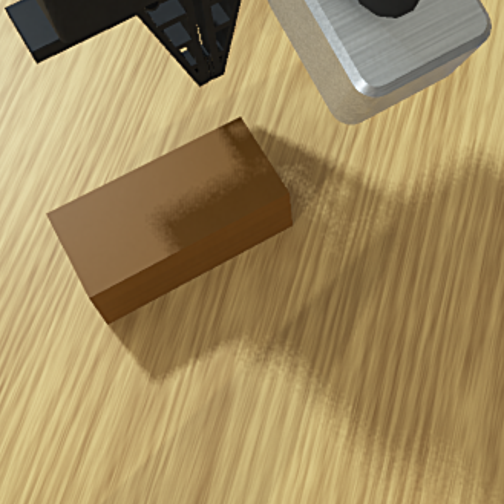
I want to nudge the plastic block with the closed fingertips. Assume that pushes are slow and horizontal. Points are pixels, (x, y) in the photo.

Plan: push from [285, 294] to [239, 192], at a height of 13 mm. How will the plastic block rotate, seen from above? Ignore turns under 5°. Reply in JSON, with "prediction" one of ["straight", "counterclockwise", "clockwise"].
{"prediction": "counterclockwise"}
